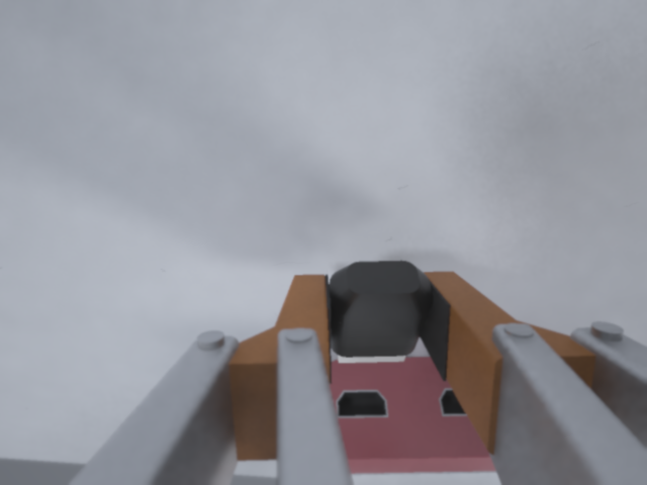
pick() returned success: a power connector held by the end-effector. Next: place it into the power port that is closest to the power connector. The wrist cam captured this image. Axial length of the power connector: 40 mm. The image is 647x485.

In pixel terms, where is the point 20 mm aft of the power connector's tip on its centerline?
(375, 316)
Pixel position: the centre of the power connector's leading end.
(369, 347)
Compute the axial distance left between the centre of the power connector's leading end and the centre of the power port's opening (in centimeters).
5.80
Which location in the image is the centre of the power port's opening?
(361, 403)
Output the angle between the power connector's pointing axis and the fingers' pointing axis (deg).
53.0
